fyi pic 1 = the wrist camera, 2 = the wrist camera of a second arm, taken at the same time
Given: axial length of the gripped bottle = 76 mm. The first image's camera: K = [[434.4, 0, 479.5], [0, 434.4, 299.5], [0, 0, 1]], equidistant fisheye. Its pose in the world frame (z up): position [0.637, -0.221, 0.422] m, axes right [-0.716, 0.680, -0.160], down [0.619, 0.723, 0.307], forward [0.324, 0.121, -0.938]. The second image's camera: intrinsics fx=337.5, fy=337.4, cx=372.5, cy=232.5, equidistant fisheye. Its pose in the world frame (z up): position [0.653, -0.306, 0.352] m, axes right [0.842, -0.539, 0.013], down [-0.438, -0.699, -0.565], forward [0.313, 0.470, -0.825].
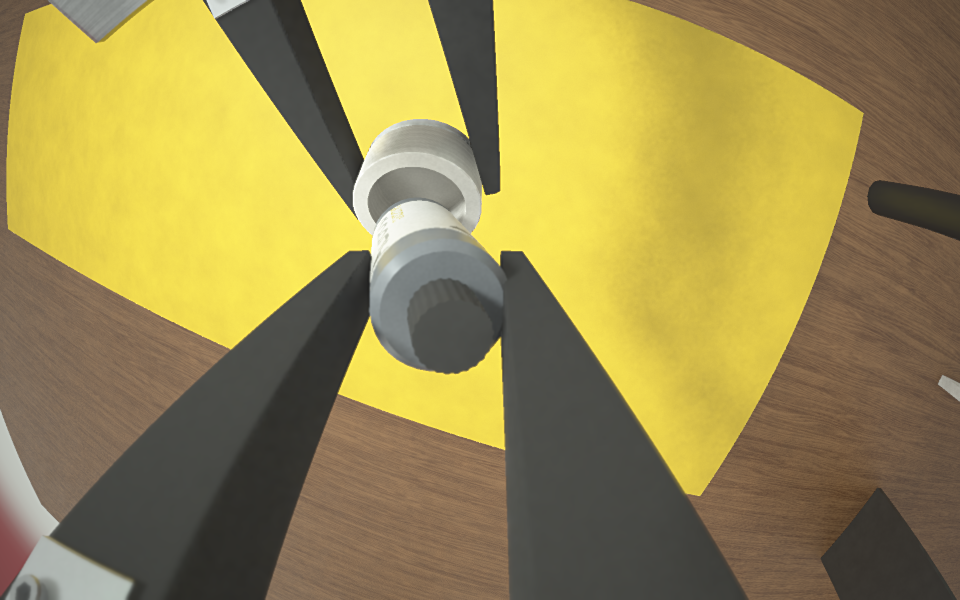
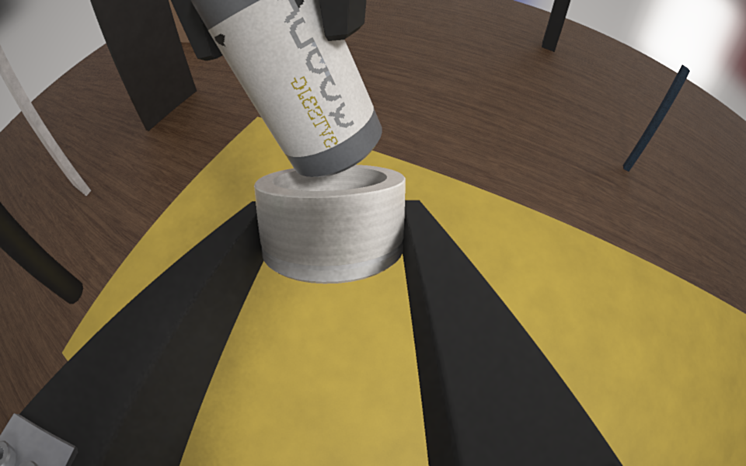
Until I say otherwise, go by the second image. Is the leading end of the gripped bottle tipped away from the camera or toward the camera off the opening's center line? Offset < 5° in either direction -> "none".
away

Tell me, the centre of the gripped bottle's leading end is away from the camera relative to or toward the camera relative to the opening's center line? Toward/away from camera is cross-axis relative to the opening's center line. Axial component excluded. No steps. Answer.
away

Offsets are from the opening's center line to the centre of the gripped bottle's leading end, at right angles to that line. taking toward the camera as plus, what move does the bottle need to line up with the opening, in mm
+8.0 mm

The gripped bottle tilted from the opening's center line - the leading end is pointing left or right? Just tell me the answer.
right
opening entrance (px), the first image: (416, 207)
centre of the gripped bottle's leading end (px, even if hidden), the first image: (416, 240)
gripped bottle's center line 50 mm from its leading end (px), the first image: (434, 289)
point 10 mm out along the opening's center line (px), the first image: (412, 227)
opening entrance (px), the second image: (329, 176)
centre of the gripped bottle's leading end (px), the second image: (338, 149)
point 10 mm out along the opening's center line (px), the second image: (328, 143)
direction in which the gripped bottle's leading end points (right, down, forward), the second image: [0.35, 0.63, 0.69]
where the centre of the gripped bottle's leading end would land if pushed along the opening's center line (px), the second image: (339, 171)
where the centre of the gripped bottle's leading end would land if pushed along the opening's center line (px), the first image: (418, 226)
